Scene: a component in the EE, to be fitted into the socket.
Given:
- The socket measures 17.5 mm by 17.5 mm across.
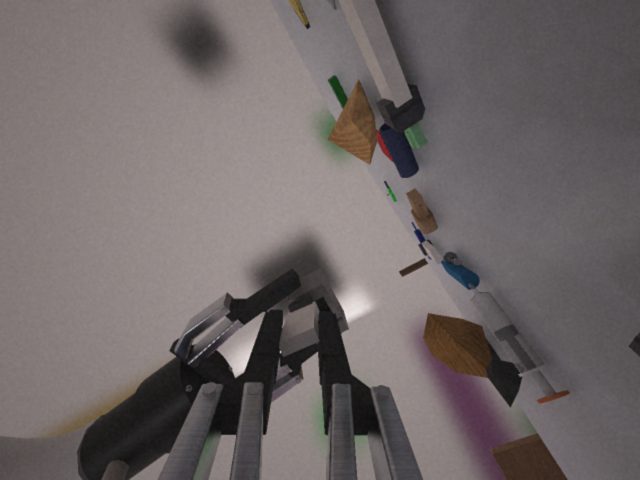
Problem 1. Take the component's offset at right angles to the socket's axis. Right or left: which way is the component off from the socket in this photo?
It's off to the left.
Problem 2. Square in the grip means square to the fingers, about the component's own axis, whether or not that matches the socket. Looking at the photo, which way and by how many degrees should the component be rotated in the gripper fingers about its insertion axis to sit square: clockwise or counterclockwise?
clockwise, 26°
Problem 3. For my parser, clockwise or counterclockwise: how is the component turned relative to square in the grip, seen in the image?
counterclockwise
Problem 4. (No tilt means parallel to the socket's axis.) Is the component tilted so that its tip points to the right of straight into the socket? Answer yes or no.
yes
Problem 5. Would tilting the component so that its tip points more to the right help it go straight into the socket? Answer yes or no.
no
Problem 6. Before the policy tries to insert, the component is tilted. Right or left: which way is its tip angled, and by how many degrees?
Right, 3 degrees
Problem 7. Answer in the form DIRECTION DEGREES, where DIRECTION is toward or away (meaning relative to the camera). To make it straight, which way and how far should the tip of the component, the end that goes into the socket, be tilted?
toward 19
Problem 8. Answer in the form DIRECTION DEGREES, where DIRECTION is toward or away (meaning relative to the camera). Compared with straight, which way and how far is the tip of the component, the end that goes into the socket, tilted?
away 19
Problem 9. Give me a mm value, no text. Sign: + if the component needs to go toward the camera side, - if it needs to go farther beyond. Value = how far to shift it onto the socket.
-7
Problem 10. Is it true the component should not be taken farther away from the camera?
No
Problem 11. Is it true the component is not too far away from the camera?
Yes
